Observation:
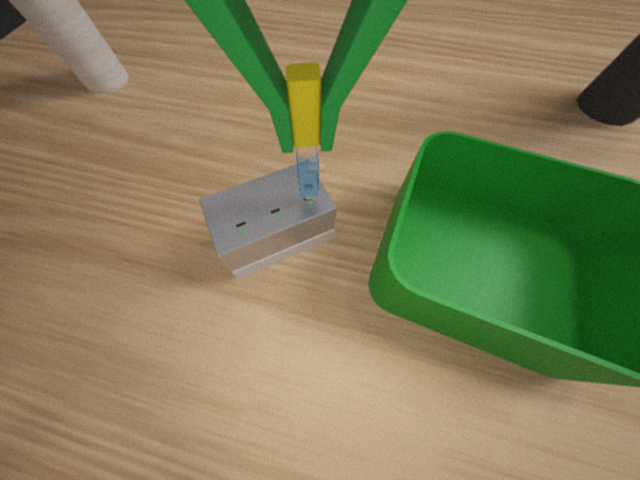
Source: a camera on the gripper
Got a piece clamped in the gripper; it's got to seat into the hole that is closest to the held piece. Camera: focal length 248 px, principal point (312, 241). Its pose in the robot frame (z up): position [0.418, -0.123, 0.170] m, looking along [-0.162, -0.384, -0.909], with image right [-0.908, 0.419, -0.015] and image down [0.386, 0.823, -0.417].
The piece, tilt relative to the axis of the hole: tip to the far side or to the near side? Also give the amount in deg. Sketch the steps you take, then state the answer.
If it were straight, the piece would be seen about 35° from end-on
It's seen about 35° from end-on
Its back end leans 35 - 35 = 0°
So: 0°
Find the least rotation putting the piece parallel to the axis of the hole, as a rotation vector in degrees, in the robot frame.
[0, 0, 0]
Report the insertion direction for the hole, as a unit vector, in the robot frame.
[0.00, 0.00, -1.00]
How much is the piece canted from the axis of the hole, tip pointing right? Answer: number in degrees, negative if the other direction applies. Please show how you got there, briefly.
Tip at (309, 198)
50 mm back along its center line: (306, 129)
If it were straight, that would be at (306, 129)
The difference has a component of 0.0 px right
At about 2.37 px/mm, that's 0.0 / 2.37 = 0.0 mm
Its back end leans asin(0.0 / 50) = 0° that way
So: 0
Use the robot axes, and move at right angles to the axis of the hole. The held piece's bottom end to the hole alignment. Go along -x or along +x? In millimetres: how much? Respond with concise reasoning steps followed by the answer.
Move right ≈ -0.7 mm, along [-0.93, 0.37, 0.00]
Move to the far side ≈ 1.0 mm, along [-0.37, -0.93, 0.00]
x: -0.7 × -0.93 + 1.0 × -0.37 = 0.3 mm
So: +x, 0.3 mm
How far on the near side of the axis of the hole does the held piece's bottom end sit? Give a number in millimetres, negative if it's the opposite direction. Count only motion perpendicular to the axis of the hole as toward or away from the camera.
1.0
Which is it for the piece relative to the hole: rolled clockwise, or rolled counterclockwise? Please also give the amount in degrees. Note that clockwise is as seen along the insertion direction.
Unclear from this view: somewhere between 28° clockwise and 8° counterclockwise. A closer look or another angle would help.
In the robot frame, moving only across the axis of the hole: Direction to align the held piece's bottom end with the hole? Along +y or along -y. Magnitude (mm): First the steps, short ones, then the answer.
Move right ≈ -0.7 mm, along [-0.93, 0.37, 0.00]
Move to the far side ≈ 1.0 mm, along [-0.37, -0.93, 0.00]
y: -0.7 × 0.37 + 1.0 × -0.93 = -1.2 mm
So: -y, 1.2 mm
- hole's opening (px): (308, 198)
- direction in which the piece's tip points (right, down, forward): [0.01, 0.42, 0.91]
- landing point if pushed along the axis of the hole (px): (309, 199)
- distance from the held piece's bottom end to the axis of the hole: 1.2 mm
